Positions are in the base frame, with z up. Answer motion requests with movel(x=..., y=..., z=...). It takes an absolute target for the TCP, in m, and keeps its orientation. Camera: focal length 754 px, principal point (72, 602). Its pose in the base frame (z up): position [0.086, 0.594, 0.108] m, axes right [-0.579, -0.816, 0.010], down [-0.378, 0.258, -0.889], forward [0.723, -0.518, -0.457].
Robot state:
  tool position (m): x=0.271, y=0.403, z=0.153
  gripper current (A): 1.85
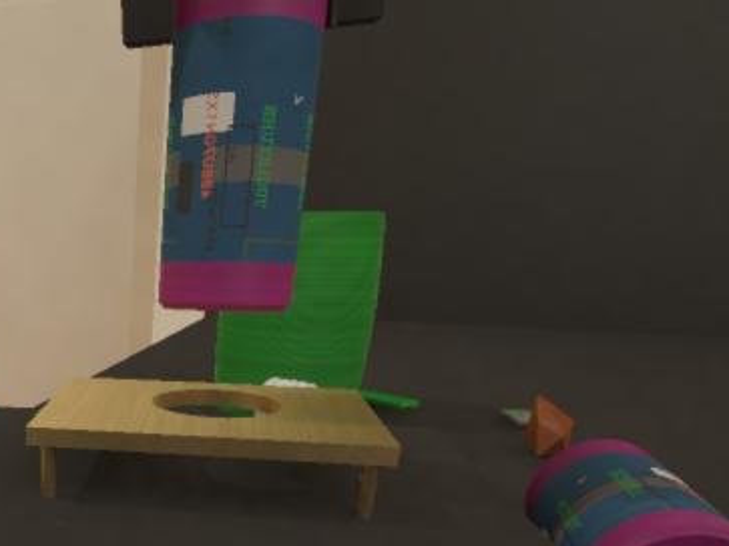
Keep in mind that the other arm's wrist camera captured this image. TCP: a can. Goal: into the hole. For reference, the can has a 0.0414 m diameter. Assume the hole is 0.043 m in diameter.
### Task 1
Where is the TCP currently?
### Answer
x=0.271, y=0.403, z=0.153
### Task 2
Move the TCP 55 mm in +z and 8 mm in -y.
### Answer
movel(x=0.271, y=0.395, z=0.208)
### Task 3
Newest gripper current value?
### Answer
1.85 A
